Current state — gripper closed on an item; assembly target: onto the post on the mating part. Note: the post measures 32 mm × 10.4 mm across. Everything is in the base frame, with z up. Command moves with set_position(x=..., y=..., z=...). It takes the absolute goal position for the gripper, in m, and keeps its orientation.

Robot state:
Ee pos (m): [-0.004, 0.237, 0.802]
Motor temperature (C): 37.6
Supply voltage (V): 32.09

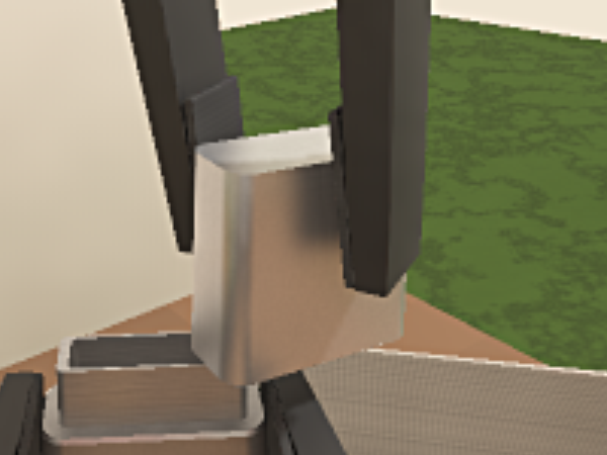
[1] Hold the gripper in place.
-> set_position(x=-0.004, y=0.237, z=0.802)

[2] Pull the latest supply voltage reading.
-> 32.09 V
